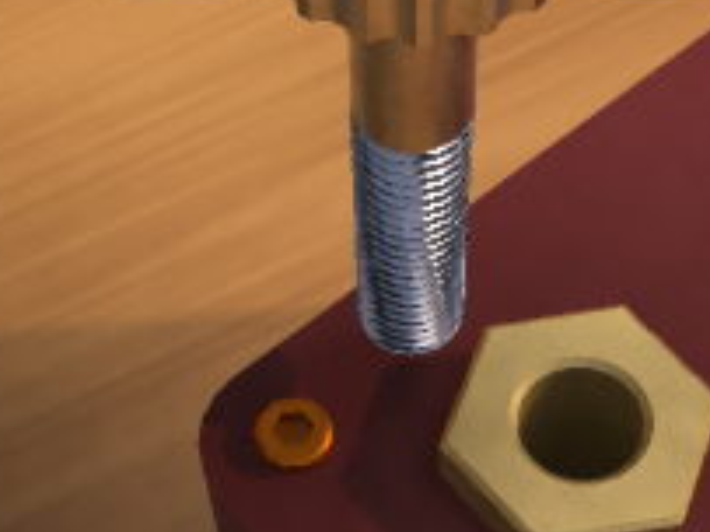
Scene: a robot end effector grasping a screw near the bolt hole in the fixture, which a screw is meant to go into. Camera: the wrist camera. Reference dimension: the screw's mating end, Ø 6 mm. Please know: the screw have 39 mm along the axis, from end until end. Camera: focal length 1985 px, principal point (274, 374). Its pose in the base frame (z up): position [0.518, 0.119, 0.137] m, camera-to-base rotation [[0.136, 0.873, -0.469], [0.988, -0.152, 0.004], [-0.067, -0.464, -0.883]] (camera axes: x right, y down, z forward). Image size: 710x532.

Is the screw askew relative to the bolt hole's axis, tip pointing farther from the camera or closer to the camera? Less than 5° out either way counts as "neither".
neither
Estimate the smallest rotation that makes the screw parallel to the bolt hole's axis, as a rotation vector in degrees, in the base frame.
[1, 0, 0]
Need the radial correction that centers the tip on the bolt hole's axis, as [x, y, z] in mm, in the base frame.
[7.2, 8.2, 0.0]
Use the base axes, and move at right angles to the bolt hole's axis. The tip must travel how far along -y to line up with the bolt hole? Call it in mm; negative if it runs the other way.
-8.2
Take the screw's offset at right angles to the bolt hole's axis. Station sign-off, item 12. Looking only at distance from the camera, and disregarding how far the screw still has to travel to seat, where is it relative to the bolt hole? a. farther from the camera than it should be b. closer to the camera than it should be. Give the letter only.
a
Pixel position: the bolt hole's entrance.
(580, 419)
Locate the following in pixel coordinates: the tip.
(410, 311)
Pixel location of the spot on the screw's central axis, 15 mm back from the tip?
(411, 160)
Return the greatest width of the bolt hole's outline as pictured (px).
128
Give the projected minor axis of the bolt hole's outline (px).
113
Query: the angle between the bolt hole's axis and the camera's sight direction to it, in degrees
27
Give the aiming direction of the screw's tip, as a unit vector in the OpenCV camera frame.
[0.05, 0.46, 0.88]
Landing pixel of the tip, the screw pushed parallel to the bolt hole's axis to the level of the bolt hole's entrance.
(410, 329)
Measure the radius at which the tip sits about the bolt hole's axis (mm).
10.9
